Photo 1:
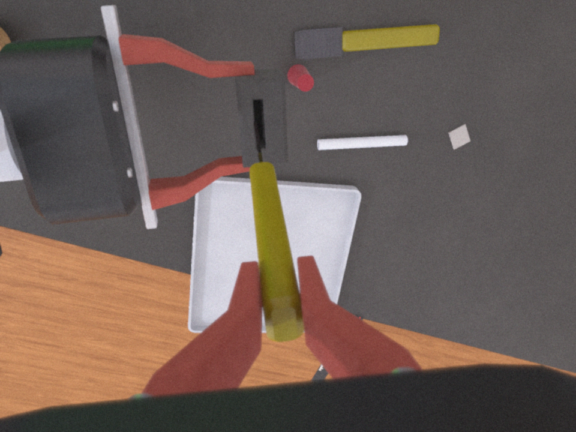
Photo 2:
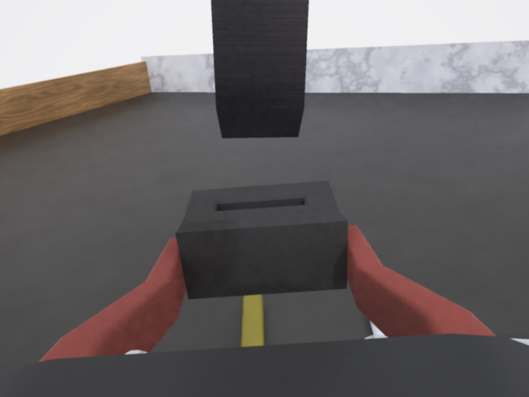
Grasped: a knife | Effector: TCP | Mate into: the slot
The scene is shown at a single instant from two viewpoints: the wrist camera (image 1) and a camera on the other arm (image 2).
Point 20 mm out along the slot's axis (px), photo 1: x=262, y=136
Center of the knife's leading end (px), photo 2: x=260, y=137
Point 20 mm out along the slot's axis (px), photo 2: x=254, y=138
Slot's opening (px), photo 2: x=260, y=202
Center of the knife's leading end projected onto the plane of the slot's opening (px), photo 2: x=265, y=206
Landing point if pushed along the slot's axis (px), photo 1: x=254, y=128

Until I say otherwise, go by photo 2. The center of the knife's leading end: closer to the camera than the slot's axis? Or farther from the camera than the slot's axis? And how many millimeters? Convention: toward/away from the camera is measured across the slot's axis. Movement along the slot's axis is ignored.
Closer, 2.7 mm
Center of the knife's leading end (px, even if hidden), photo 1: x=257, y=140
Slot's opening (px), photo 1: x=259, y=125

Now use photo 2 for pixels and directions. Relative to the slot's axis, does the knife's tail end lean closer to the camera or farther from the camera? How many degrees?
Closer, 1°
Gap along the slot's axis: 20.9 mm
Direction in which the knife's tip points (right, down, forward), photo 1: [-0.12, -0.53, 0.84]

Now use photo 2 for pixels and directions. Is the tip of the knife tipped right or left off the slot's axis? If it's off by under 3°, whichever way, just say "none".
Left

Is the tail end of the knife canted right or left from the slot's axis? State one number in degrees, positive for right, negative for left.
4

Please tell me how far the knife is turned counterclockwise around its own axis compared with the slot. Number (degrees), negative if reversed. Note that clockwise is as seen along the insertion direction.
3

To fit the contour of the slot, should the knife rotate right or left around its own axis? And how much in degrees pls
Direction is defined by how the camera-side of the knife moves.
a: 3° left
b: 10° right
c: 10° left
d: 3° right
a
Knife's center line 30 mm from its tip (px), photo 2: x=260, y=15
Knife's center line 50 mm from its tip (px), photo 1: x=264, y=189

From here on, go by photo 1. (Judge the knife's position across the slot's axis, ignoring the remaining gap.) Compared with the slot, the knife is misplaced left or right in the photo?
Left

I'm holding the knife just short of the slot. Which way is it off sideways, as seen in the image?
Left.
